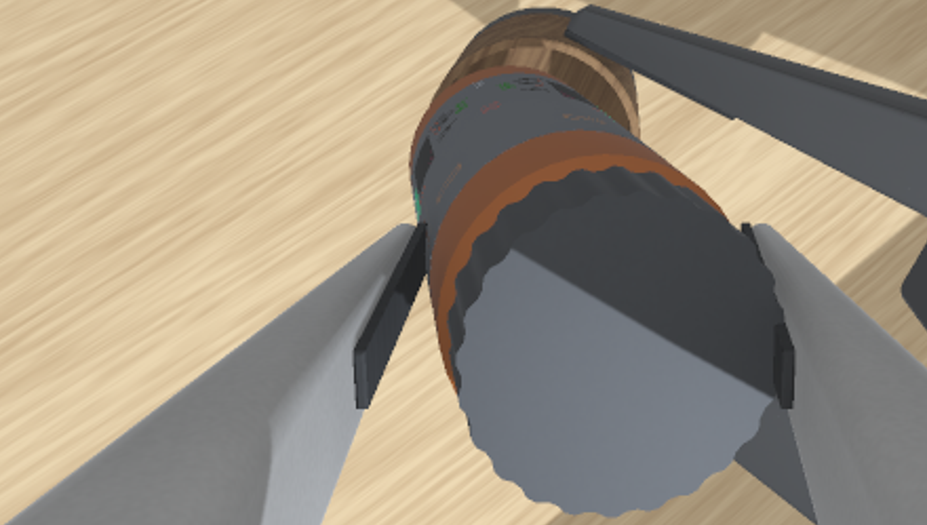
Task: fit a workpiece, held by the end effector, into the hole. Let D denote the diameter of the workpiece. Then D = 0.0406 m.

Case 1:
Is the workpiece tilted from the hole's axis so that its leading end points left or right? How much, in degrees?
Left, 12 degrees
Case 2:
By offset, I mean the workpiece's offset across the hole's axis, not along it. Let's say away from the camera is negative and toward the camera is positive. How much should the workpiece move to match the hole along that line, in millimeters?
+2 mm
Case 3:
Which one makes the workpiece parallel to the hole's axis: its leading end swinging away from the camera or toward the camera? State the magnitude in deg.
Toward, 9 degrees
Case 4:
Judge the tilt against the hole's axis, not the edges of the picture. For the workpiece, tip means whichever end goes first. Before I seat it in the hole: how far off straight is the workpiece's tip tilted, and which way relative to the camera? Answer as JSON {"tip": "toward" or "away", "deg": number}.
{"tip": "away", "deg": 9}
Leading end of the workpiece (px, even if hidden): [507, 160]
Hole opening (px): [531, 145]
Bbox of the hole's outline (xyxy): [431, 47, 632, 239]
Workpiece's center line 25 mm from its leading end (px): [525, 190]
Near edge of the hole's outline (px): [559, 51]
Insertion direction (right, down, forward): [0.00, -0.22, 0.98]
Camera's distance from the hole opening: 21.8 cm
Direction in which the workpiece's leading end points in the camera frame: [-0.24, -0.12, 0.96]
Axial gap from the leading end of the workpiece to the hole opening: 8 mm
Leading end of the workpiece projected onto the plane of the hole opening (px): [510, 148]
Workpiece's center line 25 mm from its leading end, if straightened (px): [493, 203]
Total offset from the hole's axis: 5 mm
